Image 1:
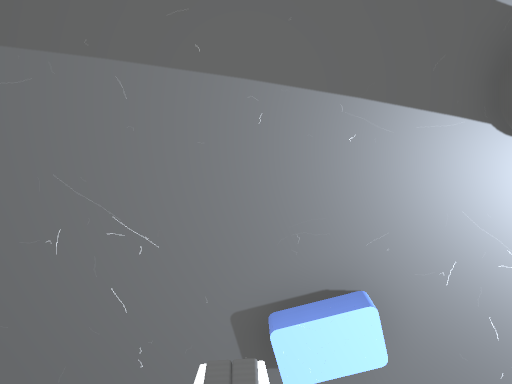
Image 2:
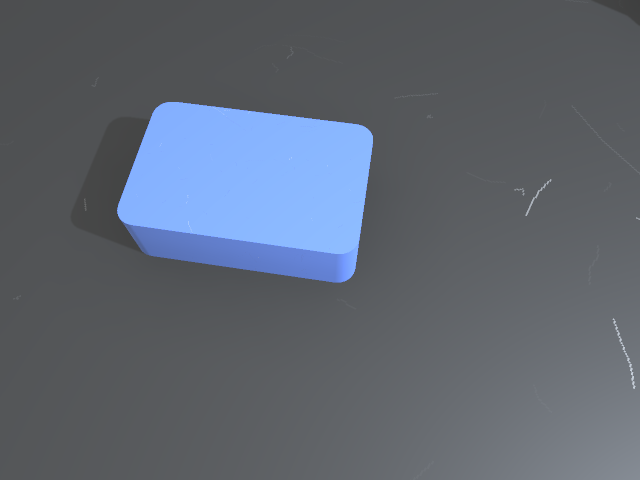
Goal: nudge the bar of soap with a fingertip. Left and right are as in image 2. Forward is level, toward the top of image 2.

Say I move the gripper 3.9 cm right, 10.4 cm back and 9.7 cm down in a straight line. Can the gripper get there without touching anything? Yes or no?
Yes
